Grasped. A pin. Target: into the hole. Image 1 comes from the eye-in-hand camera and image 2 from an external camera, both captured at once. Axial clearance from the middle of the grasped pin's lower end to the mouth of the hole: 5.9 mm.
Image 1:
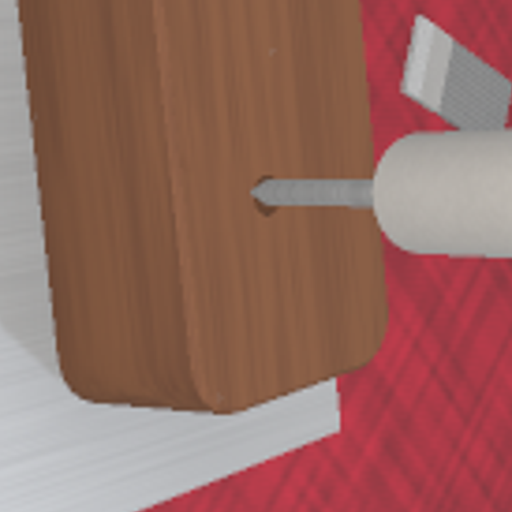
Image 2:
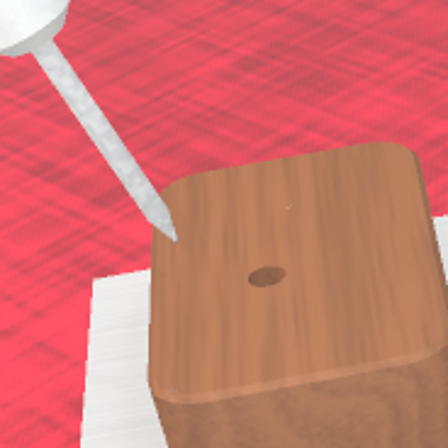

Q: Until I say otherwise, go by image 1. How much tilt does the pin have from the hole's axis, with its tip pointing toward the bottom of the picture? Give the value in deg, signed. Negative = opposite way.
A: -0.4
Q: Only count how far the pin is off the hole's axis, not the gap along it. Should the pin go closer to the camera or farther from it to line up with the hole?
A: Farther
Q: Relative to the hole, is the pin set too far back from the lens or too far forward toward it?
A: Too far forward toward the lens, 9 mm.
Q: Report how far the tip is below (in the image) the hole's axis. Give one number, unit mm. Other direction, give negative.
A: 0
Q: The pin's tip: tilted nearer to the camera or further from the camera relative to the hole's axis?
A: Further
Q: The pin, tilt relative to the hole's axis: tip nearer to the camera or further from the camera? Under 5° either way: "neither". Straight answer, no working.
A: Further
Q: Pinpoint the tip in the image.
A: [251, 192]
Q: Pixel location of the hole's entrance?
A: [267, 195]
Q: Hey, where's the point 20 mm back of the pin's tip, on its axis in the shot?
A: [359, 192]
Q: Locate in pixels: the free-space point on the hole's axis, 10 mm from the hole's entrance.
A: [338, 194]
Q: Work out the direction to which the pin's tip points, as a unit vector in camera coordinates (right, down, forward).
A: [-0.57, 0.00, 0.82]
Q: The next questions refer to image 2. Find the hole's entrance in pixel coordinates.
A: [266, 276]
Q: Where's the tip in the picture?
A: [176, 241]
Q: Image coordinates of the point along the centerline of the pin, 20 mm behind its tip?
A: [78, 99]
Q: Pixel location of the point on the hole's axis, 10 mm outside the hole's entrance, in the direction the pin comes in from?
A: [248, 202]
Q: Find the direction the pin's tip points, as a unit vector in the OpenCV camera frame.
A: [0.40, 0.71, 0.58]
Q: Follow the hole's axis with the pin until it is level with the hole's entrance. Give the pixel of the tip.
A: [188, 283]
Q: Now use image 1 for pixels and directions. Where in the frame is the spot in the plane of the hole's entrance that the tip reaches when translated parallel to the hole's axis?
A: [209, 192]
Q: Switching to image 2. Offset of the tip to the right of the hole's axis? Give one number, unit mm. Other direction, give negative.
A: -9
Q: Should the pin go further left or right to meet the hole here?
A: right
